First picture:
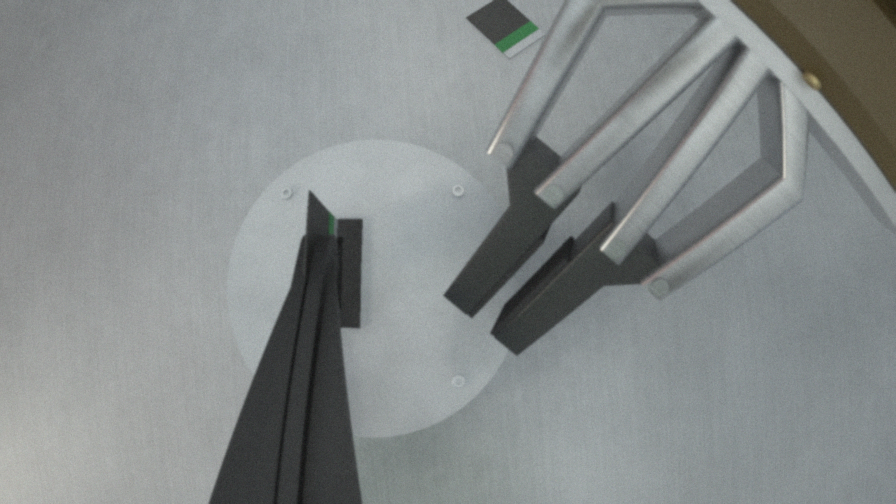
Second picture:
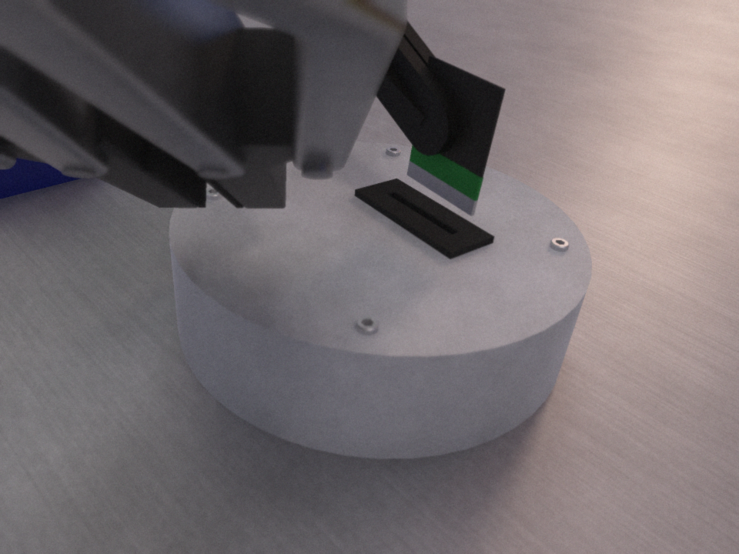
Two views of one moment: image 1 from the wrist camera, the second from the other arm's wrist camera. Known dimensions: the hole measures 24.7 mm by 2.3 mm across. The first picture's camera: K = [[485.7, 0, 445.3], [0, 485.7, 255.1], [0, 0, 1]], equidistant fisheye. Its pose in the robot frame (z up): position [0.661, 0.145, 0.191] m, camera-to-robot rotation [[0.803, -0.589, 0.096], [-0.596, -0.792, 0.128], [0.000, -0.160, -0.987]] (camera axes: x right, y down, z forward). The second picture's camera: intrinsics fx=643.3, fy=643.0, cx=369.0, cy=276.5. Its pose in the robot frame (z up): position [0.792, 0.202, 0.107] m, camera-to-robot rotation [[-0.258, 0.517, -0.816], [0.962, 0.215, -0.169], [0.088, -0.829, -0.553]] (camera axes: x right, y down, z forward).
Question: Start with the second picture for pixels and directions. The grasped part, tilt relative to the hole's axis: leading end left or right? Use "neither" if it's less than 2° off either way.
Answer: left
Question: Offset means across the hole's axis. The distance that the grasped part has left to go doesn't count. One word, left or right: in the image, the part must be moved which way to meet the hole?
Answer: left
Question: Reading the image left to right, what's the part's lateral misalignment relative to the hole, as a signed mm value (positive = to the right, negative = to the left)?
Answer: +3.6 mm
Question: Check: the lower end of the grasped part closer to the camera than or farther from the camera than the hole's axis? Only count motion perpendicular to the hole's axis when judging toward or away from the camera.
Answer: closer
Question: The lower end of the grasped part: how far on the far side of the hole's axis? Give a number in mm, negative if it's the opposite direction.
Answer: -3.3
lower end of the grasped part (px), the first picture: [334, 254]
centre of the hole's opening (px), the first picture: [338, 272]
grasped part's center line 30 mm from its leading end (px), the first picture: [307, 232]
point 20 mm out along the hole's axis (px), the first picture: [324, 264]
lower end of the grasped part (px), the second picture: [438, 194]
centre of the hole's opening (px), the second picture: [421, 211]
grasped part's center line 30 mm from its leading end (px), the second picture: [464, 73]
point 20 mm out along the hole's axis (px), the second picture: [432, 138]
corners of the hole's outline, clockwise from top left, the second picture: [387, 193], [394, 191], [458, 231], [451, 233]
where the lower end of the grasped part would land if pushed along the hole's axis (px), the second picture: [434, 219]
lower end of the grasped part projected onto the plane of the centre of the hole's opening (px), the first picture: [339, 258]
